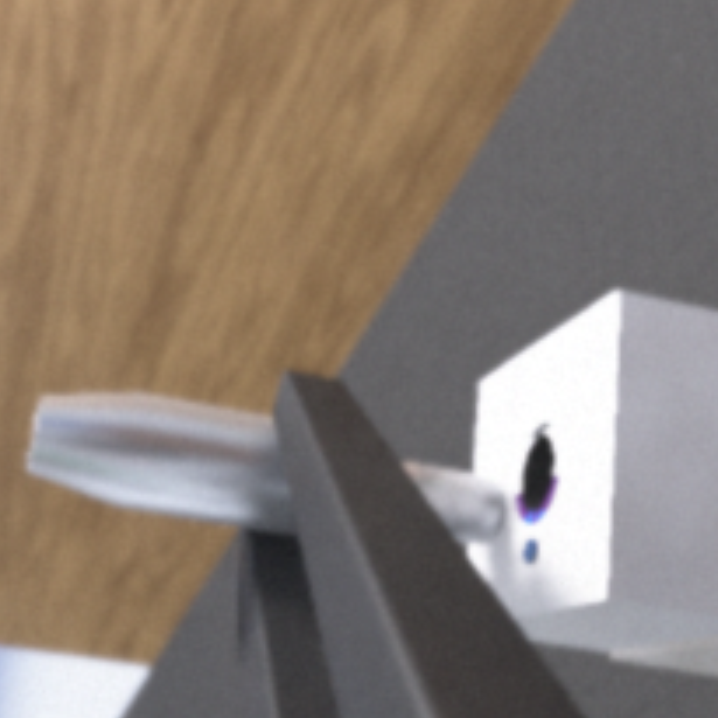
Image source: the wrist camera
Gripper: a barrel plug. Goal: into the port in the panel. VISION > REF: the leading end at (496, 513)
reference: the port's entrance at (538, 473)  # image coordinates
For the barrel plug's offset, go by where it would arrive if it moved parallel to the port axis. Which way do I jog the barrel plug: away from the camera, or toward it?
toward

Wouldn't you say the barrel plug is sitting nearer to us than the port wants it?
No

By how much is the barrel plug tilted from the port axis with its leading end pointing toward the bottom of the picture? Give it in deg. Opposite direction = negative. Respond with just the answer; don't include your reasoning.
0

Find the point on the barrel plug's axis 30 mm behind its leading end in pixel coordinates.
(121, 448)

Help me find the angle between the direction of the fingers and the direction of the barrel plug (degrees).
90°

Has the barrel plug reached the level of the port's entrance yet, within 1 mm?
yes

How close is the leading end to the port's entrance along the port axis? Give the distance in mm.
0.2 mm

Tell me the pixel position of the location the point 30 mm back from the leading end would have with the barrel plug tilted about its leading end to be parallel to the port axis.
(121, 448)

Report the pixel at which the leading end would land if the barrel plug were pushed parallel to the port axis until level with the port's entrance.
(497, 514)

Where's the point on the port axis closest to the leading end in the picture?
(536, 472)
